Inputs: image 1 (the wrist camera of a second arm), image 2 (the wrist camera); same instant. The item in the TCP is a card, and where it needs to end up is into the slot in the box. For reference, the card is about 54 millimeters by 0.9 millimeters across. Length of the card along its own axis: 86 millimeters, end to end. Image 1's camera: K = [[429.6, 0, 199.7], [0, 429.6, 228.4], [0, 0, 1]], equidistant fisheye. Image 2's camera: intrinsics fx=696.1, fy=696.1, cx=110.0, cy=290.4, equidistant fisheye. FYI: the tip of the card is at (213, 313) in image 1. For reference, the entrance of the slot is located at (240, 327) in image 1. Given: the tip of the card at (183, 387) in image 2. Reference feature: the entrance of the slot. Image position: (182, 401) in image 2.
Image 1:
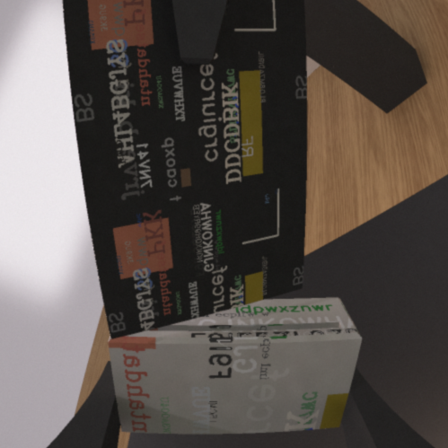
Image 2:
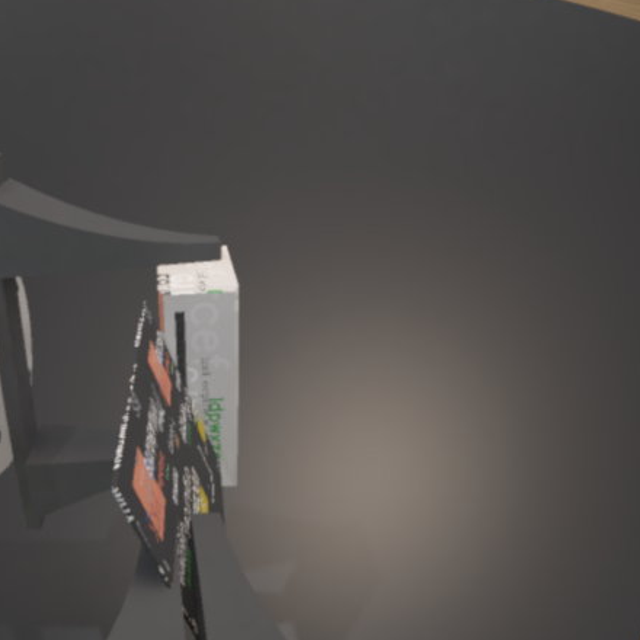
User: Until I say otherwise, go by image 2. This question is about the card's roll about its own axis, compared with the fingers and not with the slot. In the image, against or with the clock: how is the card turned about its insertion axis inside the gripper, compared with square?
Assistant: against the clock
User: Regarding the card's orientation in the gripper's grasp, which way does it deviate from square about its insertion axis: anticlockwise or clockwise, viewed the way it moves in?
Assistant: Anticlockwise
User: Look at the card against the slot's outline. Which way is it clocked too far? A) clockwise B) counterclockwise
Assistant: B
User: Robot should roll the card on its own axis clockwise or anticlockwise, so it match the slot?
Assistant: clockwise
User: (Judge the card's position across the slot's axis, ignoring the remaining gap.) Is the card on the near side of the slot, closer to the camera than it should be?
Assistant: Yes
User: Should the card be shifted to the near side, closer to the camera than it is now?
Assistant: No
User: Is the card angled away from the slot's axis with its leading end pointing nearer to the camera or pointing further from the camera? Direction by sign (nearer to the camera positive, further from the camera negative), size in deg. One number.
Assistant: -3
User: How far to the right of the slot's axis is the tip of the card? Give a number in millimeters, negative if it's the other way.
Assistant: 0.5
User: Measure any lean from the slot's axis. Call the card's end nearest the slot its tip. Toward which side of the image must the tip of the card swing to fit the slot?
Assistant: Left
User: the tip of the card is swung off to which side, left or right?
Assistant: right
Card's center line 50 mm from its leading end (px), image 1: (201, 116)
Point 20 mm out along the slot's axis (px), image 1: (243, 259)
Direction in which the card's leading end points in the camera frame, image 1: [0.06, 0.92, 0.39]
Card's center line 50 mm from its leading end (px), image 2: (182, 489)
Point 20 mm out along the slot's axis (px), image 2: (185, 440)
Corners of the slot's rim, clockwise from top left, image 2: (174, 312), (184, 311), (189, 479), (180, 479)
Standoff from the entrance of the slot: 4.5 mm
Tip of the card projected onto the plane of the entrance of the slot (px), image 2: (183, 379)
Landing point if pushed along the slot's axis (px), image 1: (212, 327)
